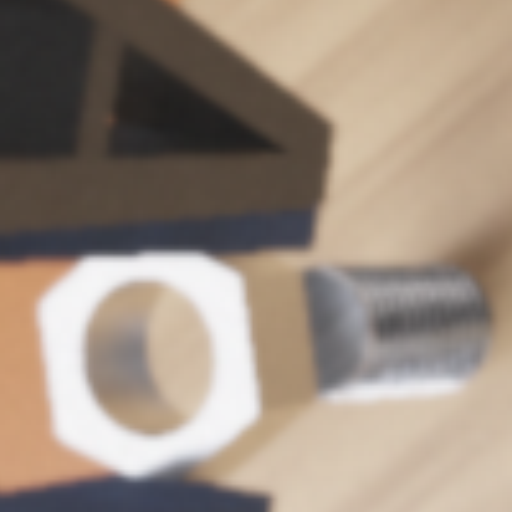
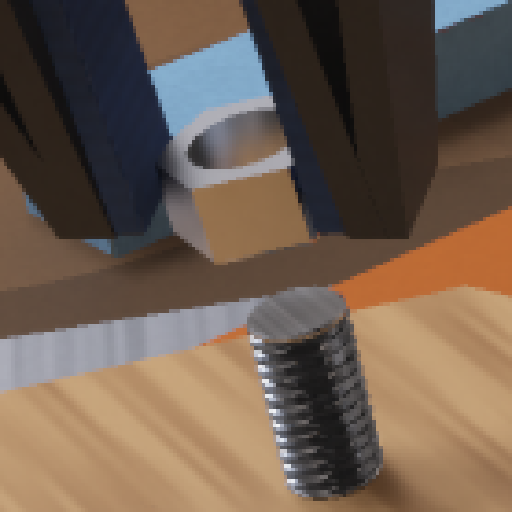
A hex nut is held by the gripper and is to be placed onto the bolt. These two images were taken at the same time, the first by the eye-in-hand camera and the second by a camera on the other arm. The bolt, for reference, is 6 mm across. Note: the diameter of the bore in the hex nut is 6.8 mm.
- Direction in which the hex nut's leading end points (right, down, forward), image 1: [0.38, -0.06, 0.92]
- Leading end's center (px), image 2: (270, 215)
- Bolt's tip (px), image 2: (295, 311)
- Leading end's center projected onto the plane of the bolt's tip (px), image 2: (291, 301)
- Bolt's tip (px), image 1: (312, 331)
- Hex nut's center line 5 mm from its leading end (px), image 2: (245, 139)
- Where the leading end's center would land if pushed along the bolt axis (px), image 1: (289, 343)
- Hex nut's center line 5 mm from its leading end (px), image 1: (149, 357)
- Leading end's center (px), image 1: (215, 346)
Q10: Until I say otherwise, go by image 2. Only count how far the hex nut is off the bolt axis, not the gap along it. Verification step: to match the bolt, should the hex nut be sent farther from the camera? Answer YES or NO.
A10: NO
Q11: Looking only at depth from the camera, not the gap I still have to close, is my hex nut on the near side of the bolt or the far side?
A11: It's on the far side.
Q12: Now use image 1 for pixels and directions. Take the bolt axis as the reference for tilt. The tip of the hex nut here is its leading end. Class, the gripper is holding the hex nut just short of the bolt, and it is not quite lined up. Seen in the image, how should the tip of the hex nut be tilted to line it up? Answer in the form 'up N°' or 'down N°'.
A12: down 4°
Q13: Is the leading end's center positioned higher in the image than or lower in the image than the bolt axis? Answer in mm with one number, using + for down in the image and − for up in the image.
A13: 0.4
